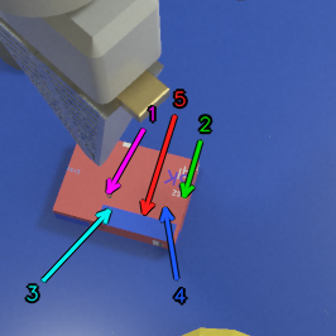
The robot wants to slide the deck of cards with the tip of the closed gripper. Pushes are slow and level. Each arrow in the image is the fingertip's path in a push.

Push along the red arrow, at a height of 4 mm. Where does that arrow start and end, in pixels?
From [174, 116] to [144, 212]

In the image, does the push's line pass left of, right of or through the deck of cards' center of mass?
Right of it

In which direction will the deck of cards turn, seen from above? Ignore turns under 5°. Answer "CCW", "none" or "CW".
CW
